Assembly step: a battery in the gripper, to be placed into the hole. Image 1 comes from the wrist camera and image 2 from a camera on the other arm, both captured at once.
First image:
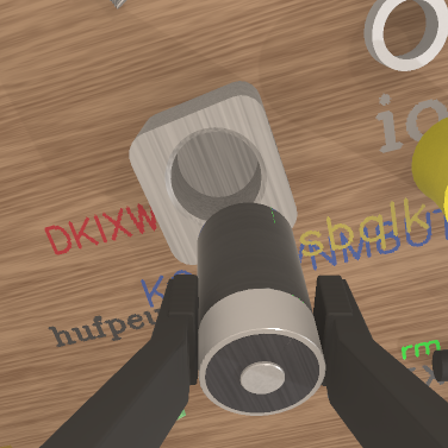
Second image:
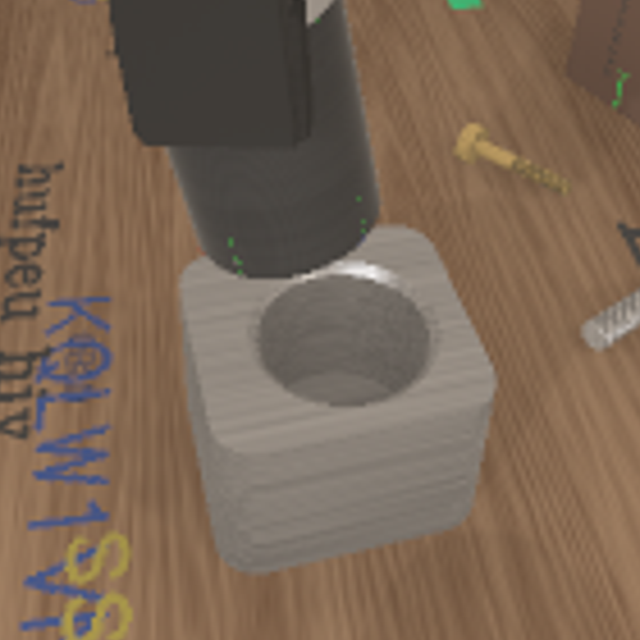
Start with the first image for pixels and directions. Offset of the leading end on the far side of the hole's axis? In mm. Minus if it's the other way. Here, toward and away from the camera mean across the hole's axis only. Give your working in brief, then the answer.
The first image: leading end at (245, 245), hole at (215, 180)
The second image: leading end at (288, 211), hole at (344, 329)
Let g be the gap along the axis, d the offset away from the first image's camera, and s the offset to the right in the first image
s ≈ 11.1 mm
In the first image it looks 20.5 mm out along the axis: 0.28 g + 0.96 d - 0.08 s = 20.5
In the second image it looks 19.7 mm out along the axis: 0.68 g + 0.04 d - 0.74 s = 19.7
Solving: g = 40.4 mm, d = 10.5 mm
So: 10.5
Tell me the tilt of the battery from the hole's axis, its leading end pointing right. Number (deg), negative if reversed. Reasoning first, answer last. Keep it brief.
Leading end at (245, 245)
50 mm back along its center line: (258, 346)
If it were straight, that would be at (249, 317)
The difference has a component of 10.3 px right
At about 3.73 px/mm, that's 10.3 / 3.73 = 2.8 mm
Its tail end leans asin(2.8 / 50) = 3° that way, so its leading end points left
So: -3
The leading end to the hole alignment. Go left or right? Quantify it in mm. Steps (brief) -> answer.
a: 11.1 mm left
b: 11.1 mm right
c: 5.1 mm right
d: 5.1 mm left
Leading end at (245, 245), hole at (215, 180)
Gap along the axis ≈ 40.6 mm
Pushed straight in, it lands at (243, 206)
Its miss has a component of 27.9 px right
Scale that way ≈ 2.52 px/mm
Offset = 27.9 / 2.52 = 11.1 mm
So: a
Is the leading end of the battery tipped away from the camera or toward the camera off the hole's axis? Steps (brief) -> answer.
If it were straight, the battery would be seen about 22° from end-on
It's seen about 34° from end-on
Its tail end leans 34 - 22 = 12° away from the camera, so its leading end points toward the camera
So: Toward
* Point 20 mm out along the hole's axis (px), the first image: (214, 195)
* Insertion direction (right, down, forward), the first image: [0.02, -0.50, 0.86]
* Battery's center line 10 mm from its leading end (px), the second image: (277, 169)
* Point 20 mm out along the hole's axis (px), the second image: (348, 259)
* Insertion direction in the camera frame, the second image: [-0.06, 0.79, 0.61]
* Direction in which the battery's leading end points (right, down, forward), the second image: [0.14, 0.76, 0.63]
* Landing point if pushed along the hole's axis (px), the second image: (285, 365)
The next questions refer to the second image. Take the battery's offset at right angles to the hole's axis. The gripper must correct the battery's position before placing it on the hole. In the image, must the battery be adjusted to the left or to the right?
To the right
